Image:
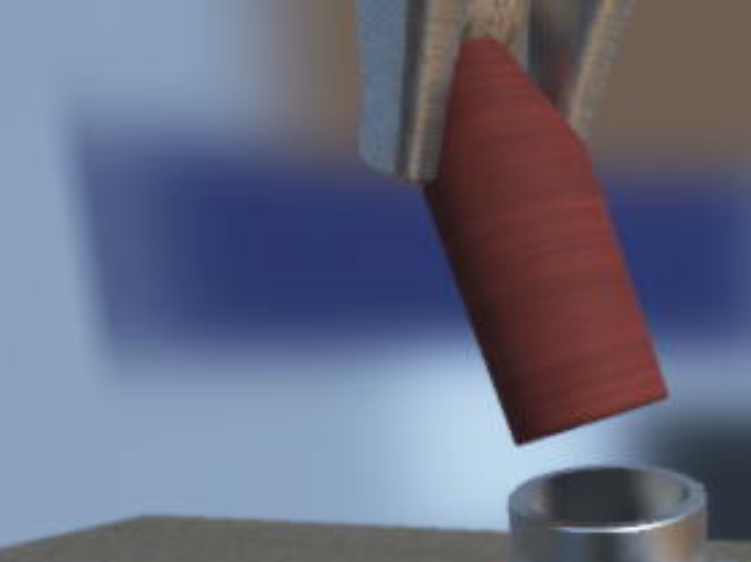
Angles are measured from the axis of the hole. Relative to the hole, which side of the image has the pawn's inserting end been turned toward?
Right
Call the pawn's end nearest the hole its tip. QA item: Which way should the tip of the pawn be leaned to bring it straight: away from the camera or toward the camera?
The tip should be leaned 16.0° away from the camera.
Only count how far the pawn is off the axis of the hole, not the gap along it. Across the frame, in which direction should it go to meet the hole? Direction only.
right
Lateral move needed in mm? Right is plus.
2 mm
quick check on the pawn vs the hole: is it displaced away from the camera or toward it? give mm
away from the camera, 4 mm
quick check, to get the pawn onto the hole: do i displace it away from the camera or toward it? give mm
toward the camera, 4 mm
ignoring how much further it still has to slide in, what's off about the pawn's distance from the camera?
it's too far
